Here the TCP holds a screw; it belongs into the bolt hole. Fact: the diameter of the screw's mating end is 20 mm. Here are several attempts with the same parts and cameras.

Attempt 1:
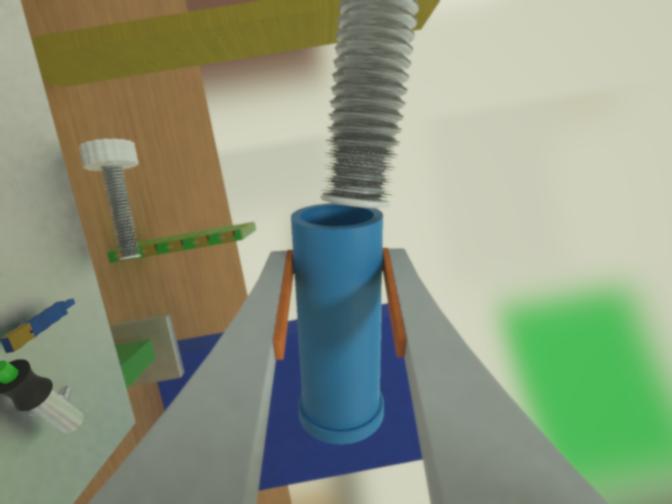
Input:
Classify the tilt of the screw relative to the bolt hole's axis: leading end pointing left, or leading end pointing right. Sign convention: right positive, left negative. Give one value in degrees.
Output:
-7.3

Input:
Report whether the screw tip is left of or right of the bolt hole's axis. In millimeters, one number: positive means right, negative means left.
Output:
5.1

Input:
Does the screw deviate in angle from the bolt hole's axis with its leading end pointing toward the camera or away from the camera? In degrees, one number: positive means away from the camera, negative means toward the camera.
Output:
-11.2
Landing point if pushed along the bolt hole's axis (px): (355, 218)

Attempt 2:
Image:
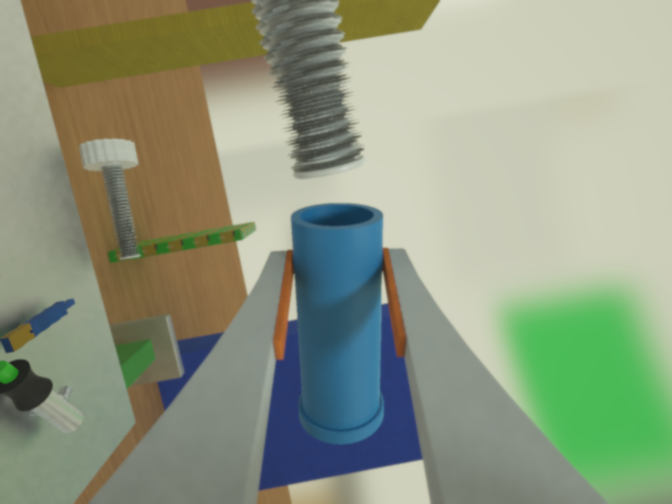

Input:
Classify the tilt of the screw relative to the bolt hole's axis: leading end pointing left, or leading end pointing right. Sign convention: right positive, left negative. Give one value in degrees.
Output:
10.7

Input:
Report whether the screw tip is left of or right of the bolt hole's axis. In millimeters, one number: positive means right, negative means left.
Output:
-1.4

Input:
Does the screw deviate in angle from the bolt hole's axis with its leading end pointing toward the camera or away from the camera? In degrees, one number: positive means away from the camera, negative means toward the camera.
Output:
-2.6
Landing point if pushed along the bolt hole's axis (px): (331, 220)

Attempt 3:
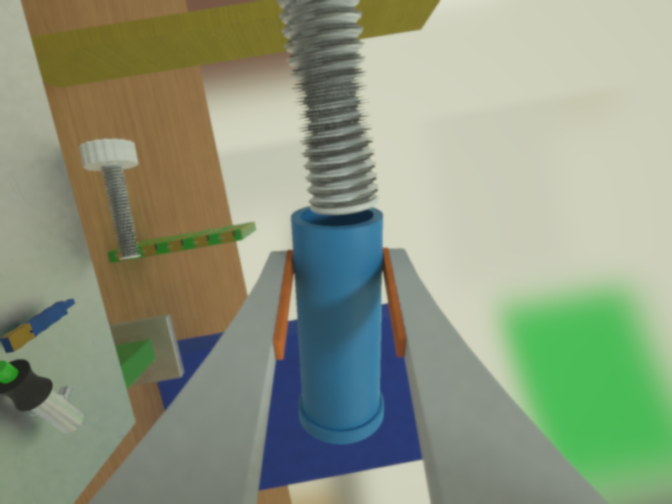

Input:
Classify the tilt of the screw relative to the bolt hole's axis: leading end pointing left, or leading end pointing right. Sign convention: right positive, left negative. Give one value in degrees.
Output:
6.3

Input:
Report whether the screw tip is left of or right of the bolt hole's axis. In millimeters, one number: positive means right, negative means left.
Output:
2.2

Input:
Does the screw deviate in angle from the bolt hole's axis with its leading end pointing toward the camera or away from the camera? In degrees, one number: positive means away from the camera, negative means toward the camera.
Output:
-2.2
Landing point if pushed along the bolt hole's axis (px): (345, 214)

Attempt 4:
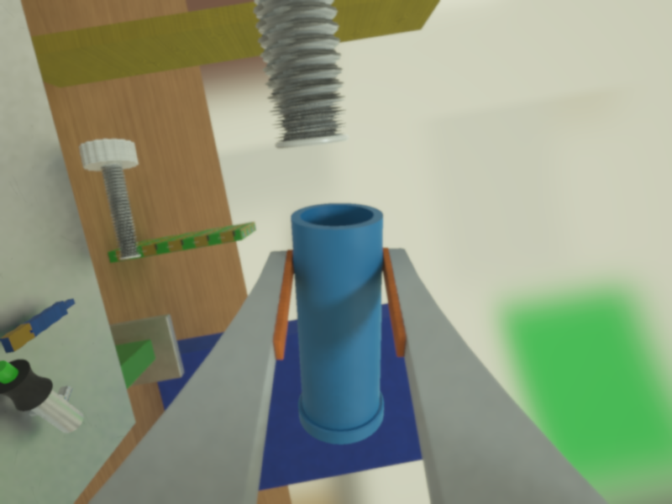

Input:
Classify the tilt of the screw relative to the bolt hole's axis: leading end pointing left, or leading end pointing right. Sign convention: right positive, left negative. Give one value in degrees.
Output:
5.0

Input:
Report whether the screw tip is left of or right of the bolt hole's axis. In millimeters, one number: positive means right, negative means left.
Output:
-6.0

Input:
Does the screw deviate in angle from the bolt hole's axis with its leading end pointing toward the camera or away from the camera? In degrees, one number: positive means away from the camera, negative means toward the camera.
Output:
-5.5
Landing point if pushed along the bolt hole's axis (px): (315, 216)

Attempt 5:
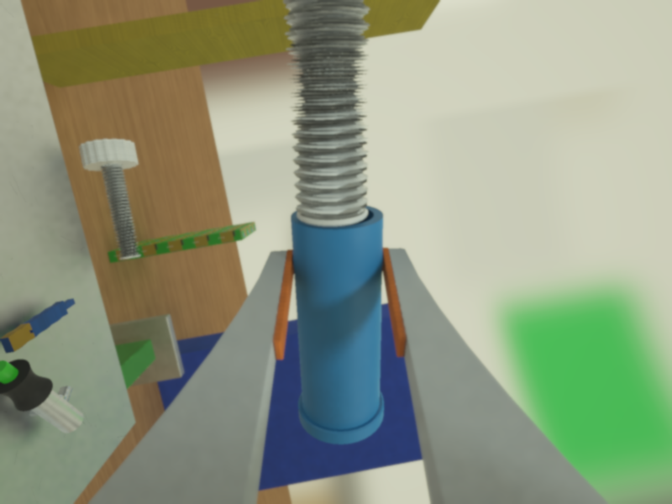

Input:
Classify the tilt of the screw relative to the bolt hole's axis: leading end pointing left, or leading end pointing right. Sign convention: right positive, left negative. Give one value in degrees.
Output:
0.0

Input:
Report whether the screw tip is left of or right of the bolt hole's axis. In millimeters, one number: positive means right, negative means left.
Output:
-1.3

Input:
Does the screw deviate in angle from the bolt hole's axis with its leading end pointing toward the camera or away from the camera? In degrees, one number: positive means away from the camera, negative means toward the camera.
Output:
0.0
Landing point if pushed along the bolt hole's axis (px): (332, 217)

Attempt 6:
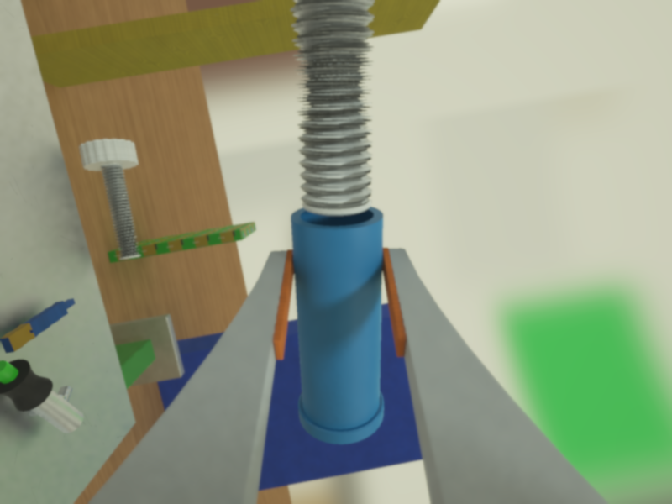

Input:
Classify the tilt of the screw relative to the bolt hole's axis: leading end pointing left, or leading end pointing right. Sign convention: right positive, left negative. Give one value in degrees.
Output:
0.0

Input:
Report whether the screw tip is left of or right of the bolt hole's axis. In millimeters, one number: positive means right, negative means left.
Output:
0.0

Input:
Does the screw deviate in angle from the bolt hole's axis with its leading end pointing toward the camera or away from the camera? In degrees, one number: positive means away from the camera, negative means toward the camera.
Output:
0.0
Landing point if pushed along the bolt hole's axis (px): (337, 214)

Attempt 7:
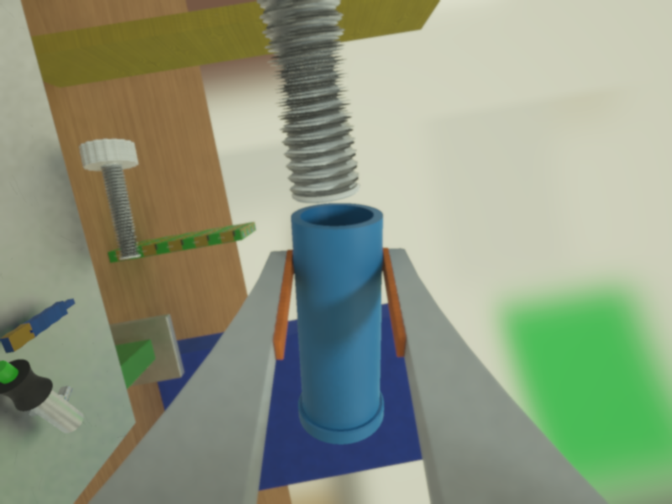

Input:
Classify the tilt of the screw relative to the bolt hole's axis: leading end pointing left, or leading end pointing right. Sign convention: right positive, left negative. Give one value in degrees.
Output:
5.9

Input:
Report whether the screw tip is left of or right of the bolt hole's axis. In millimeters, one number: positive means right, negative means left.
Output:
-2.9

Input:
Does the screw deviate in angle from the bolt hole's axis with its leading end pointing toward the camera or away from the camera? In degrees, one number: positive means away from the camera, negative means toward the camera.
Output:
0.9
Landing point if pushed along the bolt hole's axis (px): (326, 212)

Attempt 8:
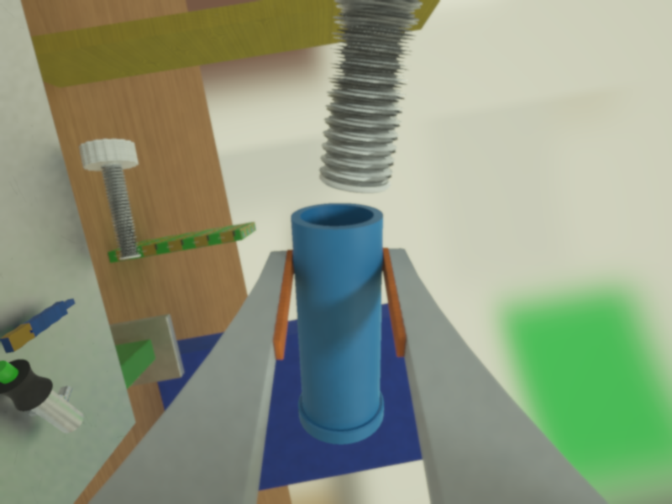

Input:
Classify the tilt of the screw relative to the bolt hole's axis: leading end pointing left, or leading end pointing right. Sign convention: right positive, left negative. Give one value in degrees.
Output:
-7.6

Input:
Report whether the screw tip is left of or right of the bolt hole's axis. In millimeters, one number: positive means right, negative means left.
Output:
4.9

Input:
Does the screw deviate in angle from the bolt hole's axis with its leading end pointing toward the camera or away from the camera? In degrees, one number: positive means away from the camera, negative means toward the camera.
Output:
3.9
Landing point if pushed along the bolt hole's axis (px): (354, 215)
